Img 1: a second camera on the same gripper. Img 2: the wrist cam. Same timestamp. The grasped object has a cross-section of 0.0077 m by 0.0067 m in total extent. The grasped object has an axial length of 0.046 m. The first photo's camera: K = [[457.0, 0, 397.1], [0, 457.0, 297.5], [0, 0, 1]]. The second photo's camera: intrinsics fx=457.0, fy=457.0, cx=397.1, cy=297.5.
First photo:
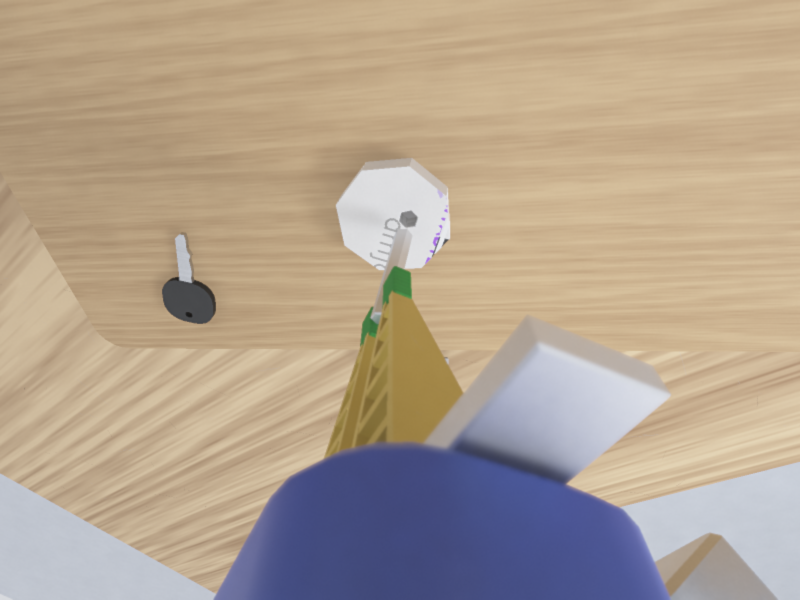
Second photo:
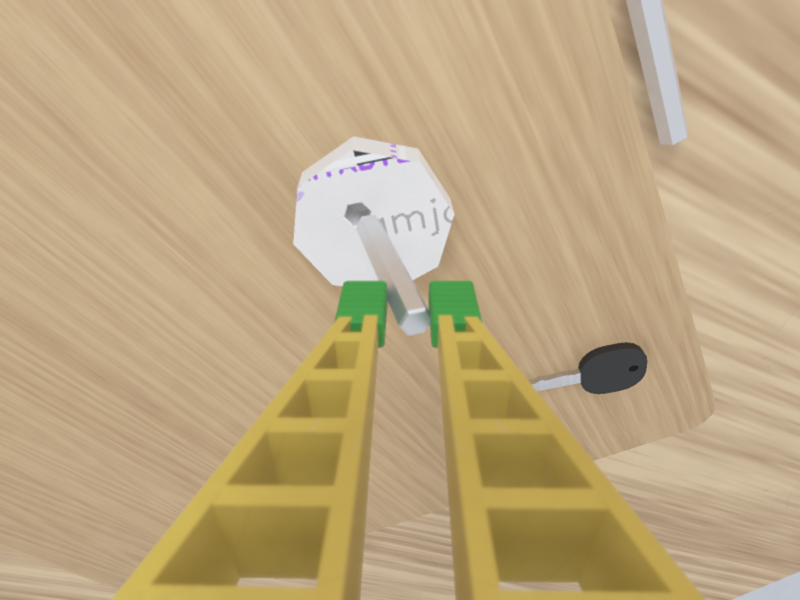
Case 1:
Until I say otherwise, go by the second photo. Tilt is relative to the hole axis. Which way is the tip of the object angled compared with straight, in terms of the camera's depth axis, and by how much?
Away from the camera, 4°

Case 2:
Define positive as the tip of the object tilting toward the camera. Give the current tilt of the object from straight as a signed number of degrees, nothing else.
-4

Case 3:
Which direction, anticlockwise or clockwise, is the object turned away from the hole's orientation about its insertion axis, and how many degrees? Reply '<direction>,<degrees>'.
clockwise,11

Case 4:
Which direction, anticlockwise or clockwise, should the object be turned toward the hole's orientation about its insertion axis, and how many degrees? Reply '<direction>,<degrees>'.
anticlockwise,11

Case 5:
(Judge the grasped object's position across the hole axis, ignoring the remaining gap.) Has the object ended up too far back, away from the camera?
No

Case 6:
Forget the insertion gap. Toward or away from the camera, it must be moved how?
Away from the camera

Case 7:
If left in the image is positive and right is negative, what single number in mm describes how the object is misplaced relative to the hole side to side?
-3.4 mm

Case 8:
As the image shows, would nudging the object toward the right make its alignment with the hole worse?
Yes

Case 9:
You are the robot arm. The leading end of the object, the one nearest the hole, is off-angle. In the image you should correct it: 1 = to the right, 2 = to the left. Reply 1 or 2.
1

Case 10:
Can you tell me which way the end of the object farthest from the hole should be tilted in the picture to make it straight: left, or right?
Left
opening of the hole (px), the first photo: x=408, y=219
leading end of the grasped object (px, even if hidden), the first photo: x=403, y=234
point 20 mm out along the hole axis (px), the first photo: x=403, y=242
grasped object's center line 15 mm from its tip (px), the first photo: x=397, y=259
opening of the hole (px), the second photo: x=357, y=214
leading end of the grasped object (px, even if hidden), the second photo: x=368, y=225
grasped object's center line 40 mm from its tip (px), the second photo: x=409, y=307
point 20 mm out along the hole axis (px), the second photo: x=354, y=251
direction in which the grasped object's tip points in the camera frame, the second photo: [-0.27, -0.57, 0.78]
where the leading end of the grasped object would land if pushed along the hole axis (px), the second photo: x=369, y=213
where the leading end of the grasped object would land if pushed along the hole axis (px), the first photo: x=405, y=226
